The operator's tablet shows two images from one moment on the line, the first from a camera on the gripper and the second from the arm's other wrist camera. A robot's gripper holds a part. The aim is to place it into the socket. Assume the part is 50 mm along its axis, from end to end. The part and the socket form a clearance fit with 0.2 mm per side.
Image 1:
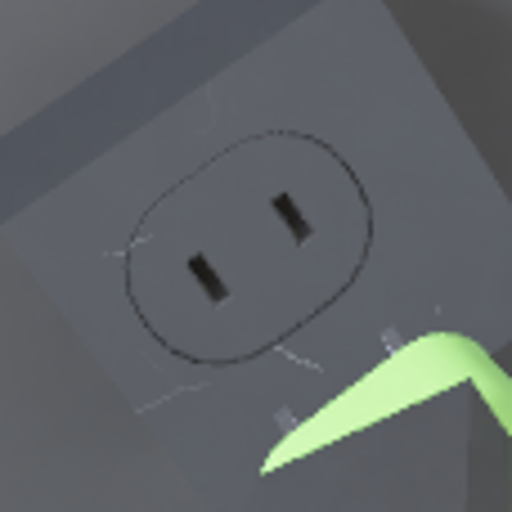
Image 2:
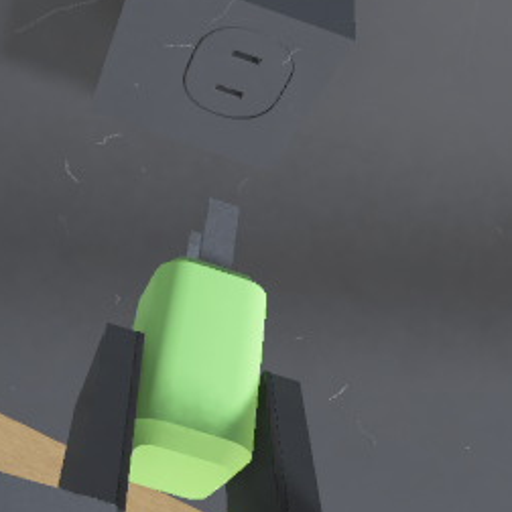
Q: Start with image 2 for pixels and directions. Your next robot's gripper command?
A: It's lined up and straight, so slide it straight in.

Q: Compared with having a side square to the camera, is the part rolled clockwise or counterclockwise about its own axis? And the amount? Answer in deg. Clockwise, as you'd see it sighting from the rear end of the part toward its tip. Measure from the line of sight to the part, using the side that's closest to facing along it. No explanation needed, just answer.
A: 13.4 degrees clockwise
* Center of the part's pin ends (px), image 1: x=348, y=392
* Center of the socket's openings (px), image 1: x=251, y=248
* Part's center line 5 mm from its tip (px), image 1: x=362, y=412
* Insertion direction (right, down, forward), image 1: [-0.34, -0.12, 0.93]
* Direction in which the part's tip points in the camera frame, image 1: [-0.34, -0.12, 0.93]
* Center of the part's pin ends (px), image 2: x=213, y=219
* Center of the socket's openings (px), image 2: x=236, y=75
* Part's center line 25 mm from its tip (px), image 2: x=196, y=328
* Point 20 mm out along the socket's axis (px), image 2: x=227, y=133
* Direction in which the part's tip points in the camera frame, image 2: [0.16, -0.68, 0.72]
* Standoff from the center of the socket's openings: 44.9 mm
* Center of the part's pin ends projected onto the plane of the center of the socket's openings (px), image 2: x=237, y=75
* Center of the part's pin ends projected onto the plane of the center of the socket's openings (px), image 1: x=250, y=248

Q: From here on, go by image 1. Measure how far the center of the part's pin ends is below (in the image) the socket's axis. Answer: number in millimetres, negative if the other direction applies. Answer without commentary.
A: -0.1

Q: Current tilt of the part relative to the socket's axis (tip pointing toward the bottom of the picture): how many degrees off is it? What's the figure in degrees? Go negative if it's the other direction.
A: 0.0
